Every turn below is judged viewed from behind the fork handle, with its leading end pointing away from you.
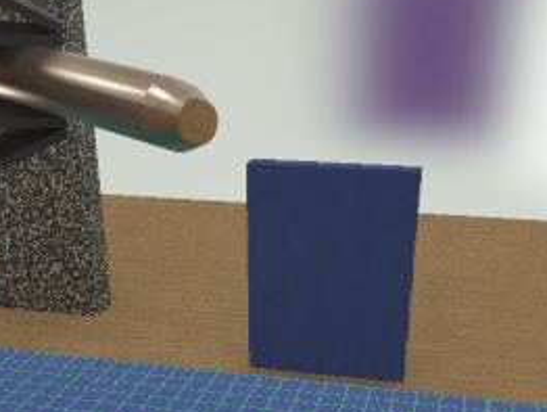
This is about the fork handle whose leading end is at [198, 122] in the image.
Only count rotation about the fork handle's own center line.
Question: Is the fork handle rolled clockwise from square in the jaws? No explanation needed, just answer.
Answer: no
